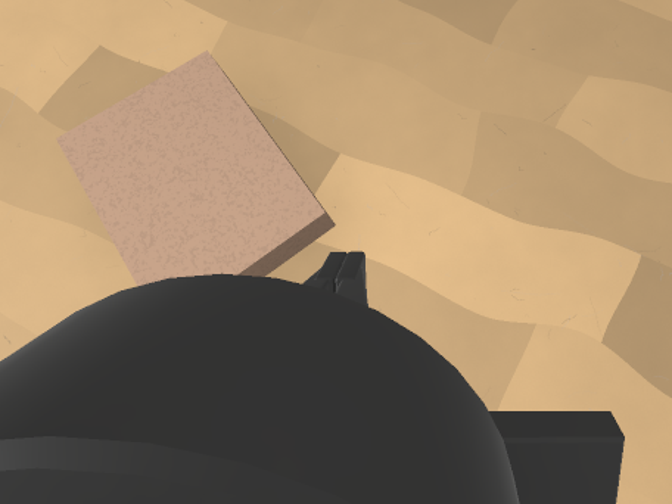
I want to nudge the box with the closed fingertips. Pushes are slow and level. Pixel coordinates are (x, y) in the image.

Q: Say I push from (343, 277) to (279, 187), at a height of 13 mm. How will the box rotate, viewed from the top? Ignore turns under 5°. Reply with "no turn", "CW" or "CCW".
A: CCW
